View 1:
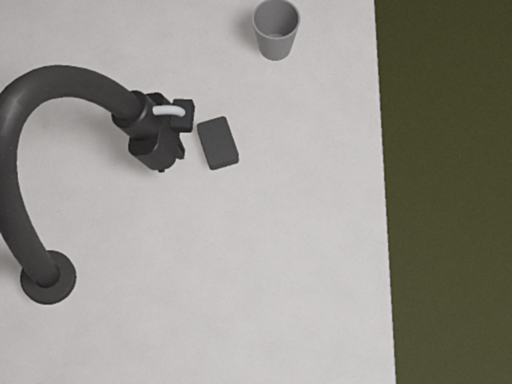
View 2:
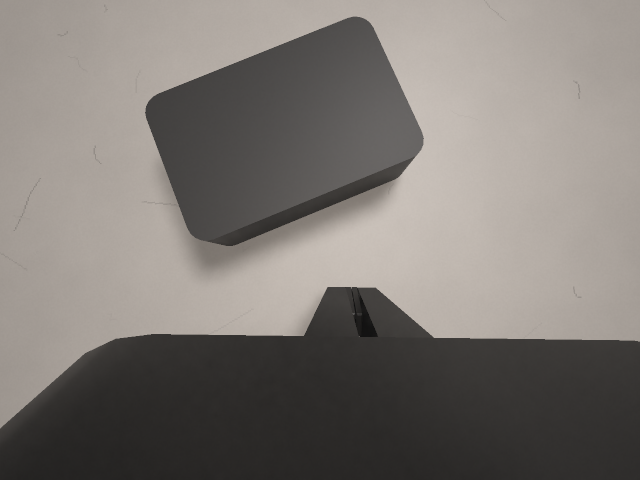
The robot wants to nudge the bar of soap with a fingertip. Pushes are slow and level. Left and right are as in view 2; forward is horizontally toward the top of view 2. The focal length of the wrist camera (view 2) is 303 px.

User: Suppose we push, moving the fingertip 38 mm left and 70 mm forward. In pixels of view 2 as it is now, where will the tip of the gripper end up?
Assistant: (257, 124)

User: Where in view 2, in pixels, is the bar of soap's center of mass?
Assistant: (287, 140)

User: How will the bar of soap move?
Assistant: It slides, and turns clockwise by about 35° (seen from above).
